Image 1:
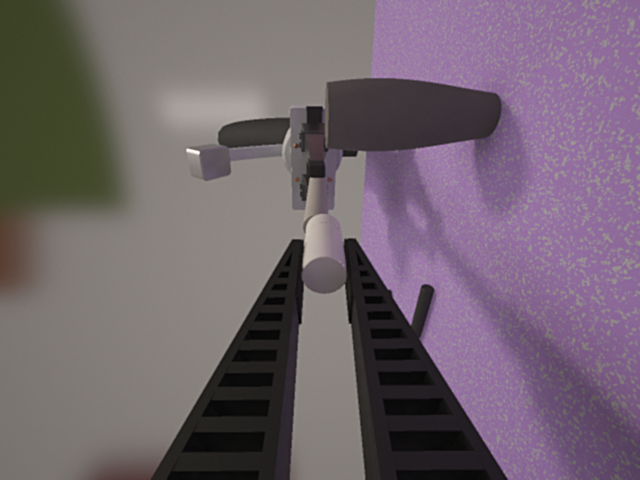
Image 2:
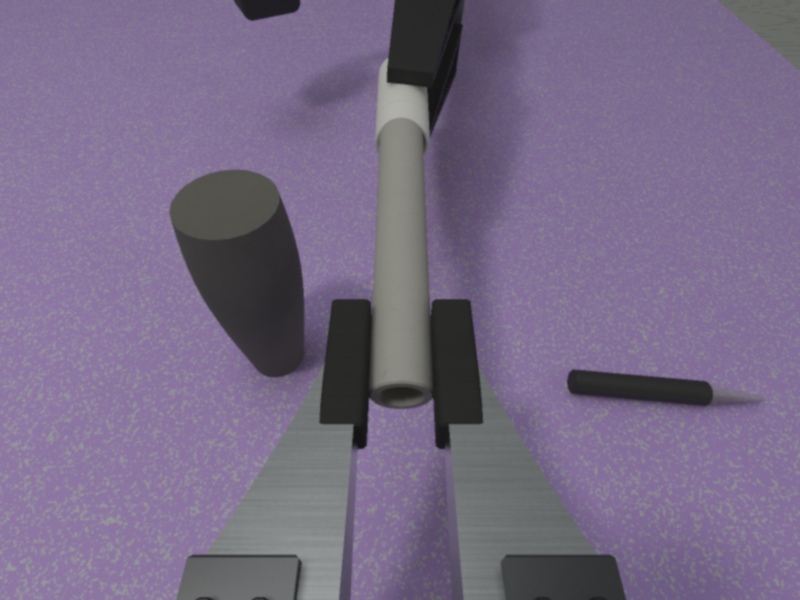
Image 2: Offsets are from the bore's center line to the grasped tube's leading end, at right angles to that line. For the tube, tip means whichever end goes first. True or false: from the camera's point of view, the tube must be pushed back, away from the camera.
True
